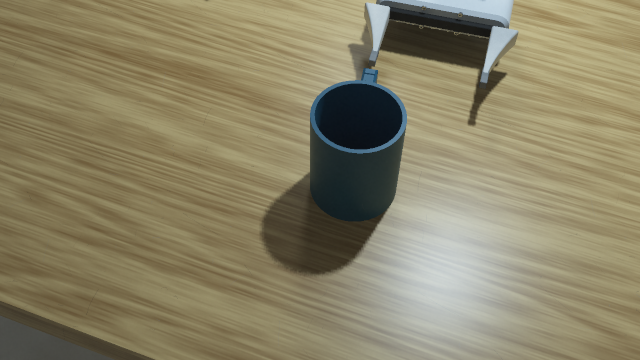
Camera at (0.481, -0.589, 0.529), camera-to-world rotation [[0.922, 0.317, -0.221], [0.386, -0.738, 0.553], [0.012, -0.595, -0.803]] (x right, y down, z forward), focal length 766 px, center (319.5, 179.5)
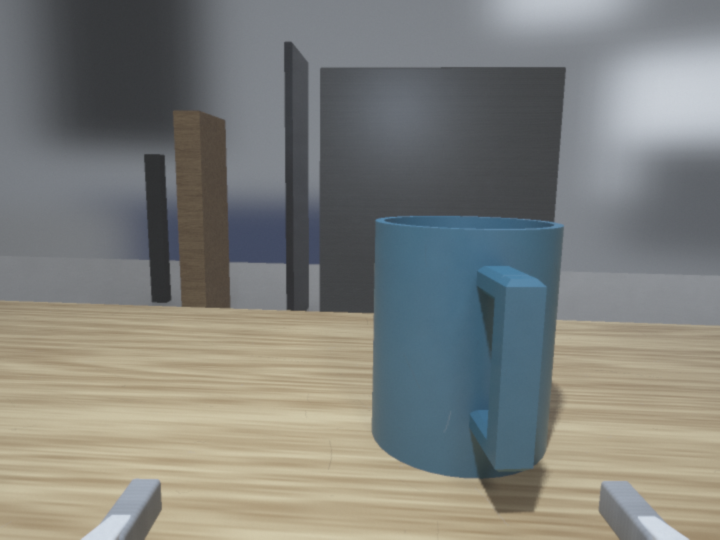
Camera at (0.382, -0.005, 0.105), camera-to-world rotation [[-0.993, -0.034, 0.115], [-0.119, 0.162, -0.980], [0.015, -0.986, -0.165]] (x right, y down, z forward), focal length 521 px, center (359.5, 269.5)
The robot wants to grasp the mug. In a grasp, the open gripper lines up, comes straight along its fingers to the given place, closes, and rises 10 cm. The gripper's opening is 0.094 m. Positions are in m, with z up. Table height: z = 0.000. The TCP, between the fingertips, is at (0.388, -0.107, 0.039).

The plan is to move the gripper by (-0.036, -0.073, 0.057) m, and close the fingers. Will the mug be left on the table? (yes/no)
yes
